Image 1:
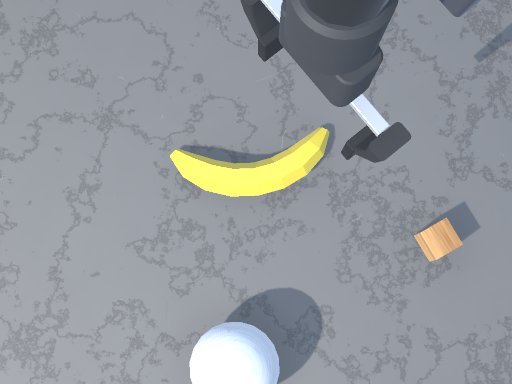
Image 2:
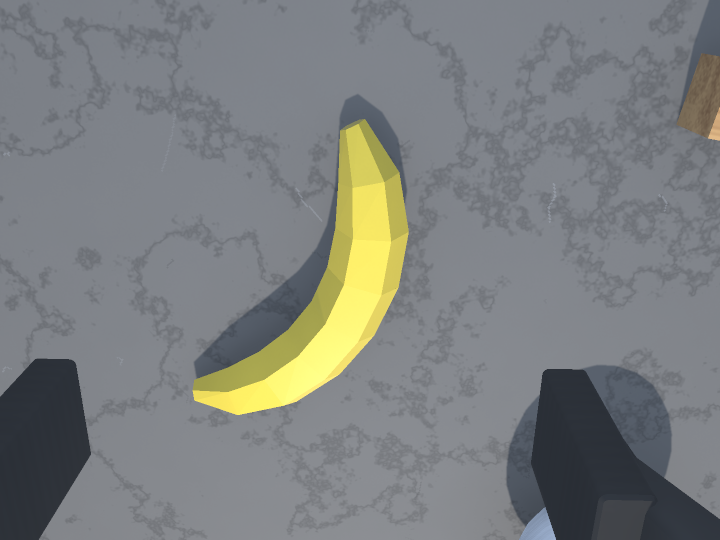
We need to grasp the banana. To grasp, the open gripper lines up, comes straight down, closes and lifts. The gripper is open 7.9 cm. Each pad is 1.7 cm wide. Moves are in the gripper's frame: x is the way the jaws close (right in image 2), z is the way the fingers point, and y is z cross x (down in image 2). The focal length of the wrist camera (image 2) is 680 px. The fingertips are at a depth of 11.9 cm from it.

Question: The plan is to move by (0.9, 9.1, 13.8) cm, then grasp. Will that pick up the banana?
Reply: No
